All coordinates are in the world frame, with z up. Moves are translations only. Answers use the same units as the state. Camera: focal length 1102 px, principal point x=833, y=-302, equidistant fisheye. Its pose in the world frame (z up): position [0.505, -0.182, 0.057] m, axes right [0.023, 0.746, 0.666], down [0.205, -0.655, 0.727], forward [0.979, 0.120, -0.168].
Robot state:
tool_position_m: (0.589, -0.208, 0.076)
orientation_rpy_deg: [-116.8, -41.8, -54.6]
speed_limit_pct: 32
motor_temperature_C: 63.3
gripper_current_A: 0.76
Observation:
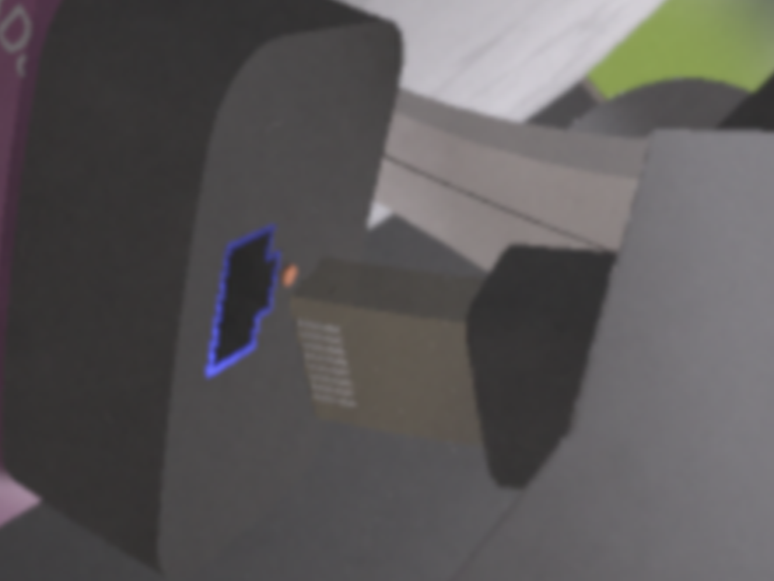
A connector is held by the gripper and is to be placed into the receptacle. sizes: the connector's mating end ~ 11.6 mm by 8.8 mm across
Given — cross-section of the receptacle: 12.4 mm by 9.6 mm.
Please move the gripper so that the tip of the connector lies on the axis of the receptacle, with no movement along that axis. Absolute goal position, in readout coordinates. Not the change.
(0.596, -0.211, 0.078)
